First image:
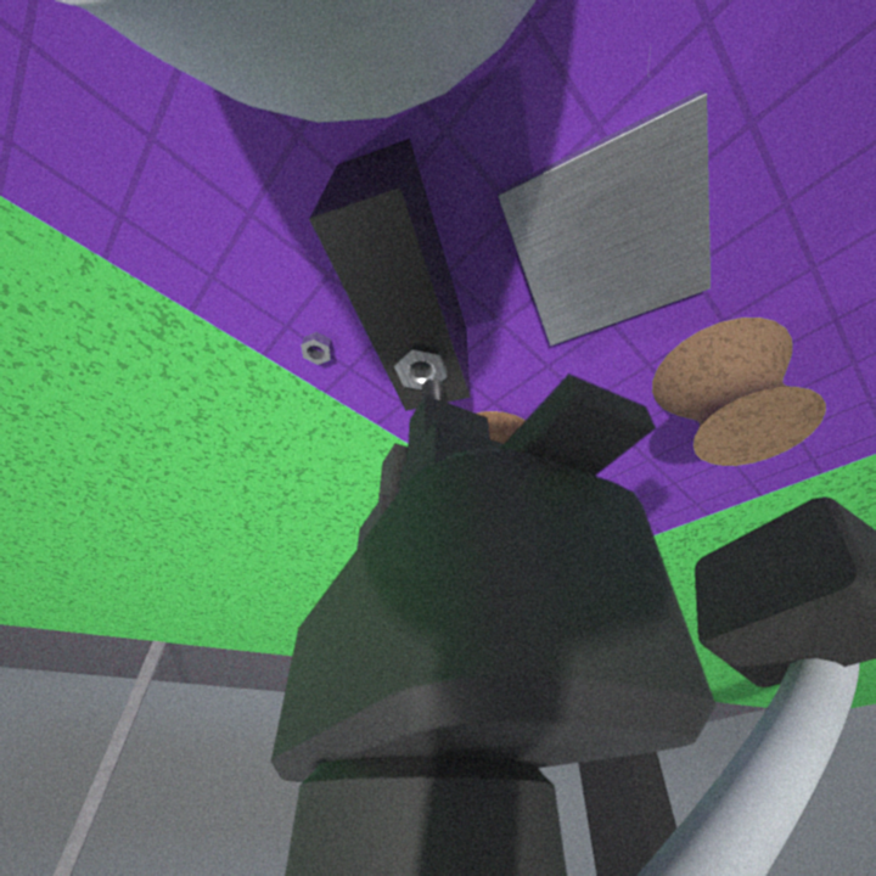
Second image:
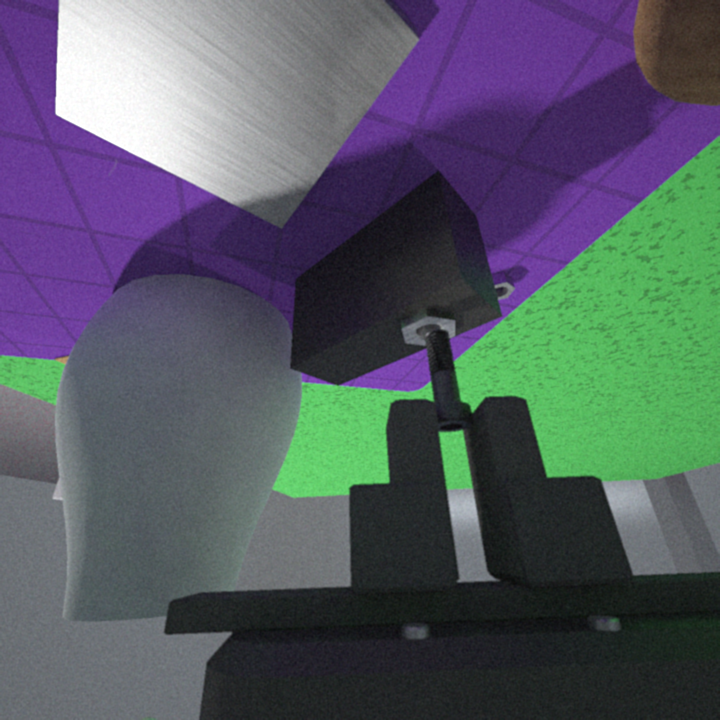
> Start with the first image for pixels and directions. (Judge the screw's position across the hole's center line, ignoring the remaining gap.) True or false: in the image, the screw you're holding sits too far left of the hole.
False
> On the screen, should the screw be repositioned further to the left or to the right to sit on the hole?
It should be repositioned further to the left.
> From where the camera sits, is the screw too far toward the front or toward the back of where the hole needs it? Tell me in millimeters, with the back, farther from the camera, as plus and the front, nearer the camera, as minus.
+3.0 mm
